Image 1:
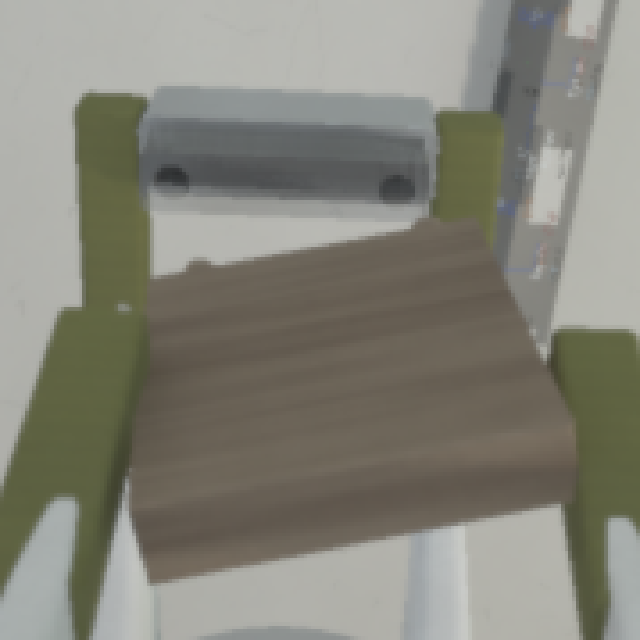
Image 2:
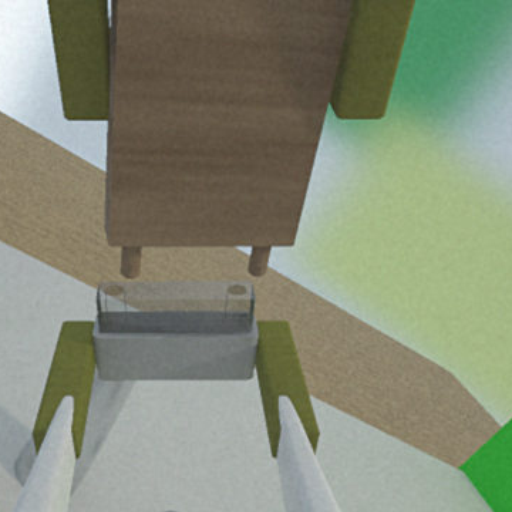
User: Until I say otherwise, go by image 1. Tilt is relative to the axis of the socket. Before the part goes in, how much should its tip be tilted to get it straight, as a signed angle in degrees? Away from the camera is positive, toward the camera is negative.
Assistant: -2°
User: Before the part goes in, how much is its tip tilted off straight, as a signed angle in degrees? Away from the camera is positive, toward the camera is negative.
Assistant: +2°
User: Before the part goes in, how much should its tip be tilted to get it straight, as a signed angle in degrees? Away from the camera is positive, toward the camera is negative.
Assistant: -2°
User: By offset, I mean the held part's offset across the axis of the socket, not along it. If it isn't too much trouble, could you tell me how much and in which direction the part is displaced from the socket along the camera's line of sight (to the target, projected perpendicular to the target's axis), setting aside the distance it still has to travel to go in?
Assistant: 5.2 mm away from the camera
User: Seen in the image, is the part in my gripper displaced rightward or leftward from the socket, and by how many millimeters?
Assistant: Rightward, 4.7 mm
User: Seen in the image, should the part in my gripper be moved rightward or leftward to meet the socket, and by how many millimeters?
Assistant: Leftward, 4.7 mm
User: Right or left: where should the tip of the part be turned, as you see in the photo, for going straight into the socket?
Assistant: right
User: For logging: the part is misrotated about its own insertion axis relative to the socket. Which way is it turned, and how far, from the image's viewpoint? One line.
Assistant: counterclockwise 12 degrees
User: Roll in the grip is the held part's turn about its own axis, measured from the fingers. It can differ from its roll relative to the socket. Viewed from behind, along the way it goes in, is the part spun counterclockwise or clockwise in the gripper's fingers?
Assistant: counterclockwise
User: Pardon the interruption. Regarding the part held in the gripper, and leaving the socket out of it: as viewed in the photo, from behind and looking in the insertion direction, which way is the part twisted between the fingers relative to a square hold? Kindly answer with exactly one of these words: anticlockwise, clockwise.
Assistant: anticlockwise
